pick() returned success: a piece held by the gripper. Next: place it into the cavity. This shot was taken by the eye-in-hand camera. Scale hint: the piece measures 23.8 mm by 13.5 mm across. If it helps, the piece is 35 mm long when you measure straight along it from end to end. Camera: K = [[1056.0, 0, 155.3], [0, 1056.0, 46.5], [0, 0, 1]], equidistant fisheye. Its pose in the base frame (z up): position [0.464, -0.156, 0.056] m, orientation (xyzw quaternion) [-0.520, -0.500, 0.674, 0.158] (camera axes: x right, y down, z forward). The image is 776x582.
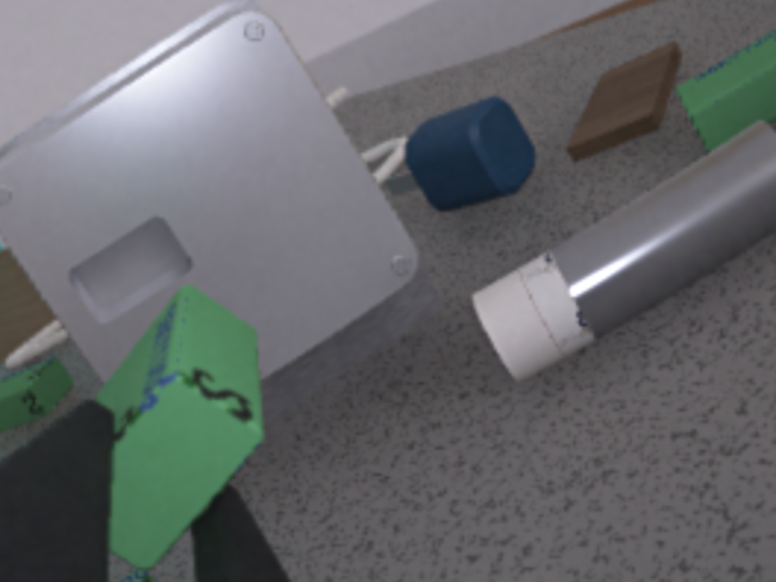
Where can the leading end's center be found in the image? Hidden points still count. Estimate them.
(175, 368)

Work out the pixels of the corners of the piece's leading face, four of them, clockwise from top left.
(185, 283), (257, 332), (164, 447), (95, 401)

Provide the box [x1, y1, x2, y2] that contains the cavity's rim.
[64, 212, 196, 327]

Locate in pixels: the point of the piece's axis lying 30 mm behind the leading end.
(161, 458)

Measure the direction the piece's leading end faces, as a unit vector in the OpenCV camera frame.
[0.07, -0.07, 1.00]

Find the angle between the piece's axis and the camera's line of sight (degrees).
22 deg

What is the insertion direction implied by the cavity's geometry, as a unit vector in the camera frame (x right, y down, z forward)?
[-0.04, -0.02, 1.00]

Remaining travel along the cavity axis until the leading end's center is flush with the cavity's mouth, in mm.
Can't tell exactly when looking along the axis: about 64 to 88 mm. A look from the side would help.

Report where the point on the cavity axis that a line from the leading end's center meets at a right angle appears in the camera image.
(138, 396)

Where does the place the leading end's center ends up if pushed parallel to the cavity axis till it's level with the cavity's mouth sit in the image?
(154, 251)

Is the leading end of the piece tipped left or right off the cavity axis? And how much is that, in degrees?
Right, 6 deg

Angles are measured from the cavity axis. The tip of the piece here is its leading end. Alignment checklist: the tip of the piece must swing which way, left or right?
left

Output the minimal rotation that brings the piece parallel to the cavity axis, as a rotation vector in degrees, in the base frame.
[-1, 1, 7]

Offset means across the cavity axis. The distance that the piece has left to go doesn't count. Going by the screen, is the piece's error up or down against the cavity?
The error is up on the screen.

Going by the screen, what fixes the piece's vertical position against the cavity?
Bring it lower

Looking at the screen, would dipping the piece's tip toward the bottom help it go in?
Yes

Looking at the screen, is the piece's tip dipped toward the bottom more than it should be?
No

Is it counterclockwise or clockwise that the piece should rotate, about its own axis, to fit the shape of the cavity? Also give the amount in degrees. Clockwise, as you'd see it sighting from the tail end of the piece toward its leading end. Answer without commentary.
Clockwise, 22 deg

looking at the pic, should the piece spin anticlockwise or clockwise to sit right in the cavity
clockwise

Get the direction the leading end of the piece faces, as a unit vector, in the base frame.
[-0.90, -0.43, -0.02]
